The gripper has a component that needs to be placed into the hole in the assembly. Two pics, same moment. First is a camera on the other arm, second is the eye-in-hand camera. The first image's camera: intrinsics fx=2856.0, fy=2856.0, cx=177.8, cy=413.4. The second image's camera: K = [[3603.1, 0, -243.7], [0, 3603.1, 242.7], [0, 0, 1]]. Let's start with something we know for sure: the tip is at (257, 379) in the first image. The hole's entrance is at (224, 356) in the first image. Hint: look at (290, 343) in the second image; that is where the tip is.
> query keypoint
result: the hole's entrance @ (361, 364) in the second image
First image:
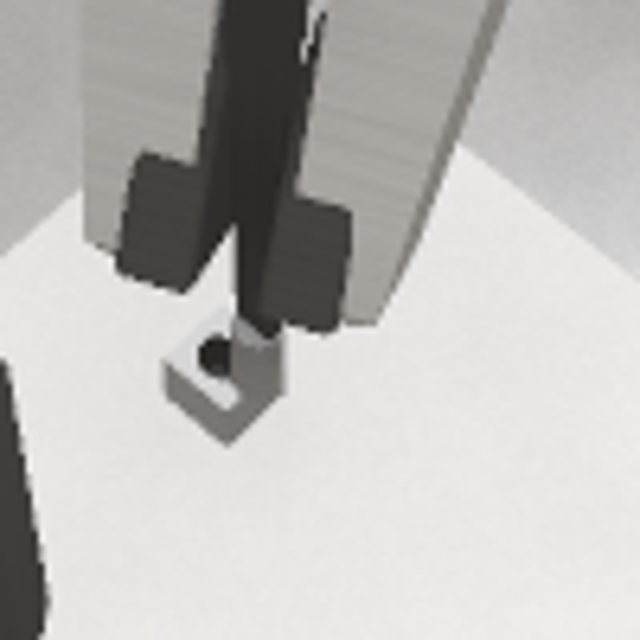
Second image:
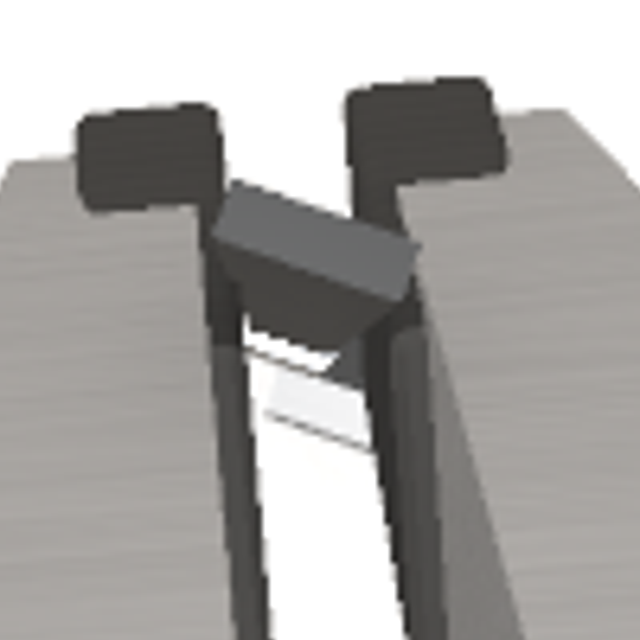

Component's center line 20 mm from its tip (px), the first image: (259, 240)
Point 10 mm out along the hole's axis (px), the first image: (223, 291)
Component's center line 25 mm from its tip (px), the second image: (299, 306)
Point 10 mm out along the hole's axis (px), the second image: (368, 347)
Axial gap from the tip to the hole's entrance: 0.2 mm
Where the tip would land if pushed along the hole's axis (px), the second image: (290, 343)
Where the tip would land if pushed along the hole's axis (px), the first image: (257, 380)
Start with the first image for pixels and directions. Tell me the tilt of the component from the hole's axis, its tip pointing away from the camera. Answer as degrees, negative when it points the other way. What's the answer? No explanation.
-1
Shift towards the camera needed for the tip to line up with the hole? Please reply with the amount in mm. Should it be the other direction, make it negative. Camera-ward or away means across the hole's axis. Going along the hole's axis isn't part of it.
-2.1
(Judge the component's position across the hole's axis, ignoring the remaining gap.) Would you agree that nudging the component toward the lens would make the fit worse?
Yes
